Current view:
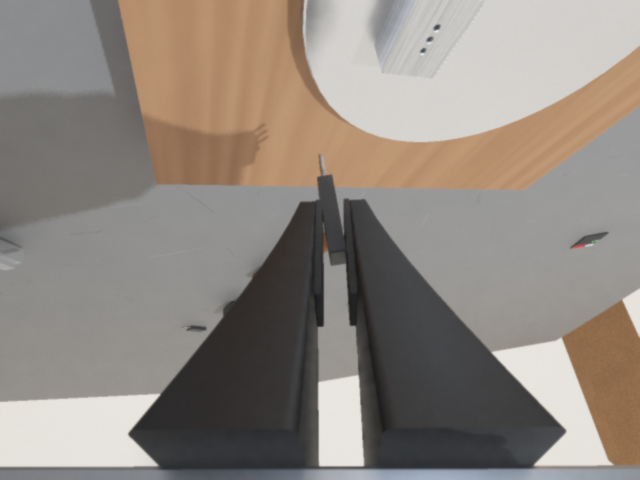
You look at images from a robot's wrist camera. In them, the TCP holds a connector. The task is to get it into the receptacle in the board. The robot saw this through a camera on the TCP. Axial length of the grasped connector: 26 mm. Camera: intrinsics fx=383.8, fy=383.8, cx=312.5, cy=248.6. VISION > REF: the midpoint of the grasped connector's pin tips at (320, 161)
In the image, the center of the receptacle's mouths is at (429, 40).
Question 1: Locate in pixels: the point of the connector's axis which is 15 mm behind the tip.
(330, 215)
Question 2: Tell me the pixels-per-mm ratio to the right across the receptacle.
5.6
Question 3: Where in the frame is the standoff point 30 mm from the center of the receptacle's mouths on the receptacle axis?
(476, 171)
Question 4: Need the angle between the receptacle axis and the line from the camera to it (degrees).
45.2
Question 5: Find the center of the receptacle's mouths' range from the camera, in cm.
8.7 cm
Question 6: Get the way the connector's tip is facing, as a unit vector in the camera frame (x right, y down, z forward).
[-0.14, -0.92, 0.37]
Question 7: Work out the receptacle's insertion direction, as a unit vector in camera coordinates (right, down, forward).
[-0.14, -0.92, 0.37]
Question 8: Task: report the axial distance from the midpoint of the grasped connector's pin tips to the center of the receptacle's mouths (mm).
7.2
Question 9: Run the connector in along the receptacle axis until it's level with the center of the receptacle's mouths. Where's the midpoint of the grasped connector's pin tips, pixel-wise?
(316, 137)
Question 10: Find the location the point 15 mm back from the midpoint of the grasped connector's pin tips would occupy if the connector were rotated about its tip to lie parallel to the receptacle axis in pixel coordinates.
(330, 215)
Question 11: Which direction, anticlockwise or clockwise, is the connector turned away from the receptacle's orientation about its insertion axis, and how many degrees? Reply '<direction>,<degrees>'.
anticlockwise,18.3
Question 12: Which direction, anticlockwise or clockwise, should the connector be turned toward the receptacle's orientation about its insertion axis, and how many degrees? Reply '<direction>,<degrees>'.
clockwise,18.3
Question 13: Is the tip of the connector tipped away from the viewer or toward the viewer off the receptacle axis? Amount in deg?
0.0 degrees
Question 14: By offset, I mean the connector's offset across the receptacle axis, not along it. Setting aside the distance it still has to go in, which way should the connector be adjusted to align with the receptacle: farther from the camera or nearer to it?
Nearer
